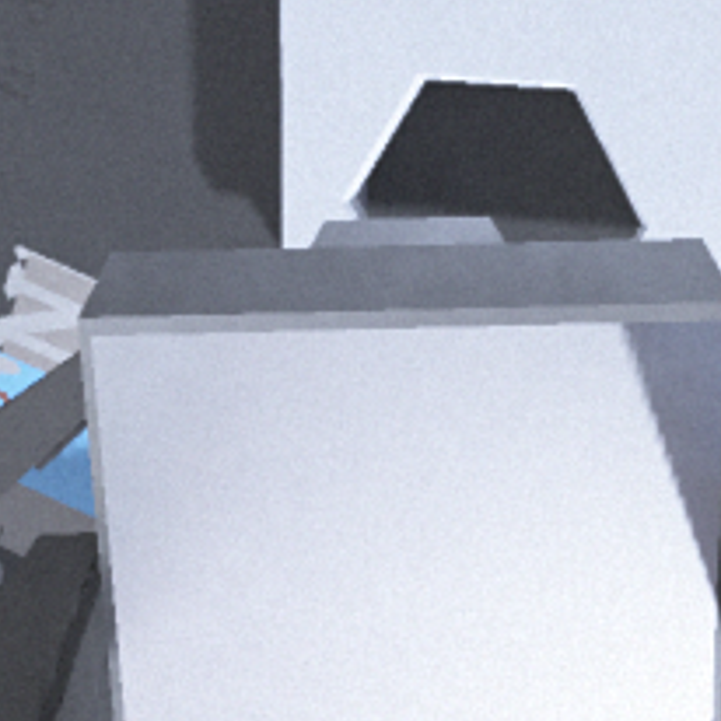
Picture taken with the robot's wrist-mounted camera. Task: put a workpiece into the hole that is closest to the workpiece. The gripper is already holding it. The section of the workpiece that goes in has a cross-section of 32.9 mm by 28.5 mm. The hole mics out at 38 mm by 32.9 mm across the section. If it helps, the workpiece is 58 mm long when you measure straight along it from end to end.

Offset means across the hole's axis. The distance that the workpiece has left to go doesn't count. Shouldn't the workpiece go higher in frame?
Yes
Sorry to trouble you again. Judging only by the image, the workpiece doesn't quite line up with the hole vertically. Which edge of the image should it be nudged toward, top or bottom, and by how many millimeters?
Top, 1.9 mm
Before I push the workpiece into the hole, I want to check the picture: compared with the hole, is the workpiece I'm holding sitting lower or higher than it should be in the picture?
lower
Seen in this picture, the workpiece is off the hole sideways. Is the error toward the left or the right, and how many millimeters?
Toward the right, 1.1 mm
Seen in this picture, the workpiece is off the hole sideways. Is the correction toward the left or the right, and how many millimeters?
Toward the left, 1.1 mm
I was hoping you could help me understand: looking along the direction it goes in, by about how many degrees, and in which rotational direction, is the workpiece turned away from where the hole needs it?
2° counterclockwise
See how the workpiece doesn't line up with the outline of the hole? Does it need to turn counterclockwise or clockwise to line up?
clockwise
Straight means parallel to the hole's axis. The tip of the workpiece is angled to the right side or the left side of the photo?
It is angled to the left side.
